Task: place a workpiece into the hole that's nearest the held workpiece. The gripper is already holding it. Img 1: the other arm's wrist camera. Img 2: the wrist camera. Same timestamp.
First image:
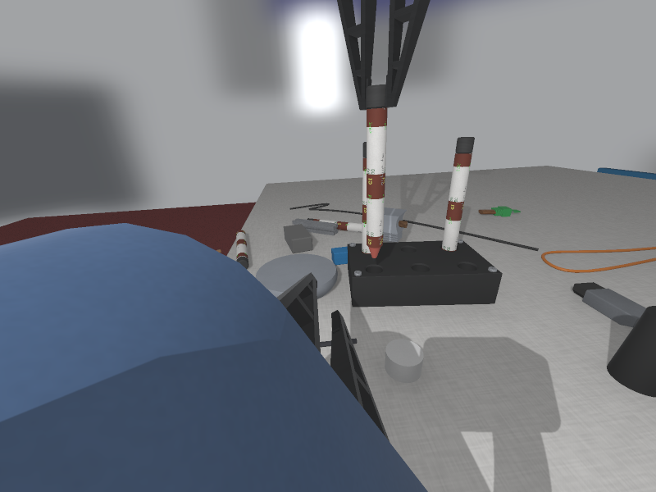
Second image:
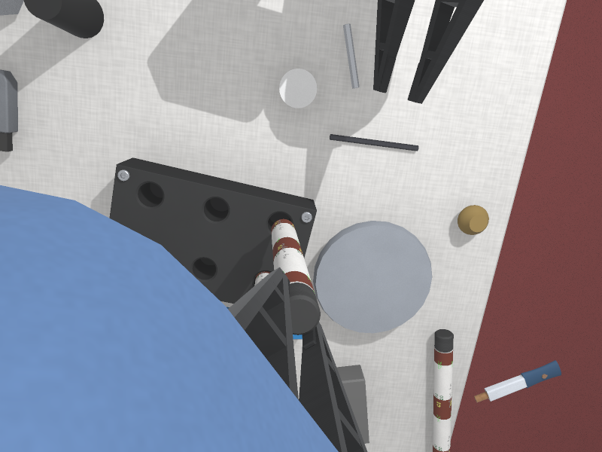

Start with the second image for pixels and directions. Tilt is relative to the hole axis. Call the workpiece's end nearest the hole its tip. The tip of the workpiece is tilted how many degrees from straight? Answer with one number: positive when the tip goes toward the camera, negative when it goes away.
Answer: -3°
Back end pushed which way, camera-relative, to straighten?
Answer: Away from the camera.
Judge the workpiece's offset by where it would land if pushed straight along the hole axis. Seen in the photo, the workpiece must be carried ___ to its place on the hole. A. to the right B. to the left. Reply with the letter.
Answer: B
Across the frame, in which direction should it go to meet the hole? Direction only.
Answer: left
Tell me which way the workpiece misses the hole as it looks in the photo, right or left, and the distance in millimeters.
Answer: Right, 1.4 millimeters
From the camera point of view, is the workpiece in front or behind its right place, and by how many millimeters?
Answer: In front, 3.0 mm
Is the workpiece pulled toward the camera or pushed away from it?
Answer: pulled
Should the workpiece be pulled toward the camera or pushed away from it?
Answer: pushed
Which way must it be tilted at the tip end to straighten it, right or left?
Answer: right
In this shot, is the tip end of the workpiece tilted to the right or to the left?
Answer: It's tilted to the left.
